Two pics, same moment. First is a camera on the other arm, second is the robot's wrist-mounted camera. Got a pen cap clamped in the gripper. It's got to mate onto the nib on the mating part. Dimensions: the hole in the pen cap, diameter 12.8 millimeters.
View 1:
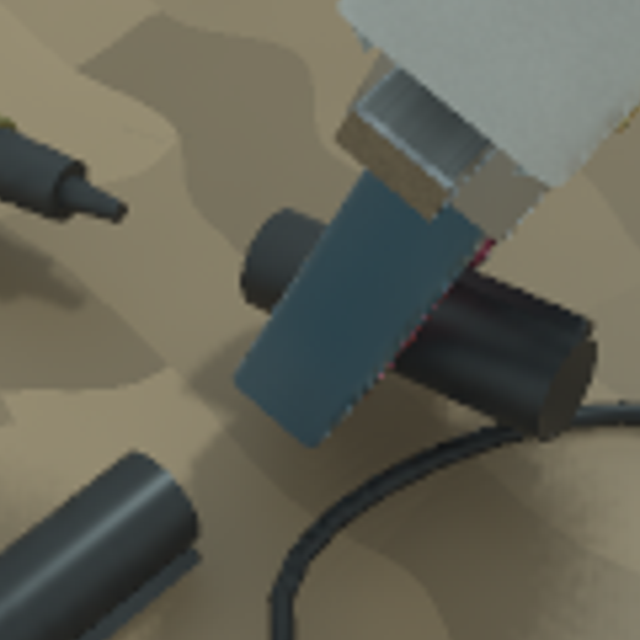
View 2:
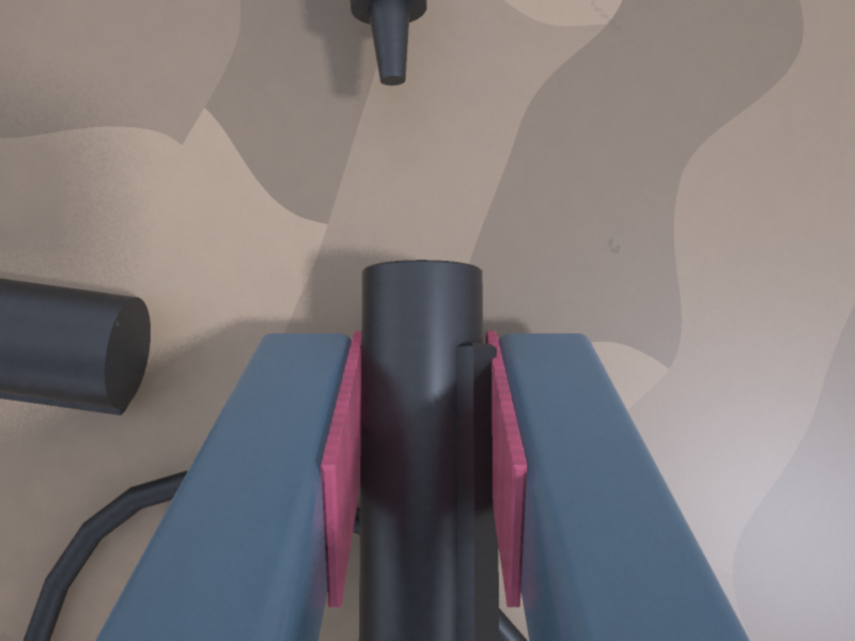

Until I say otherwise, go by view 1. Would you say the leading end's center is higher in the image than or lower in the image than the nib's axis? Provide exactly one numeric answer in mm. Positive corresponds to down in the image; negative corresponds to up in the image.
-3
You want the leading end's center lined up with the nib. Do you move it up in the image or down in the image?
down
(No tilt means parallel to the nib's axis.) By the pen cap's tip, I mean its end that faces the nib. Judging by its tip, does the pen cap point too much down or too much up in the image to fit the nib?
up
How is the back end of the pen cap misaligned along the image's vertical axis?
Tilted down
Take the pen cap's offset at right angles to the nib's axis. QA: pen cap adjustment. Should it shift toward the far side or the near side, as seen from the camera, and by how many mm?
Near side, 1 mm
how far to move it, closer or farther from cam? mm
closer, 1 mm
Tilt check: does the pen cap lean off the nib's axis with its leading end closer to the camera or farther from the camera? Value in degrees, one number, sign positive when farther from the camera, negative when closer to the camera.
3
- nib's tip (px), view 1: [120, 213]
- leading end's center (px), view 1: [270, 256]
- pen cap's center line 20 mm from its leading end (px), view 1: [384, 307]
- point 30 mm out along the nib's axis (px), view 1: [285, 282]
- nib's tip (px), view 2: [393, 80]
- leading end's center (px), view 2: [422, 270]
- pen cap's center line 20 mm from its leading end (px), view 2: [422, 426]
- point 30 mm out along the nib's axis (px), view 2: [405, 304]
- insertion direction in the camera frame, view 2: [-0.06, -0.99, 0.08]
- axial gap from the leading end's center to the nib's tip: 26 mm
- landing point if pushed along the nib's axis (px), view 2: [411, 76]
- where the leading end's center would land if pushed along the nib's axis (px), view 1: [129, 198]
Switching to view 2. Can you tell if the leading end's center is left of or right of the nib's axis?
right
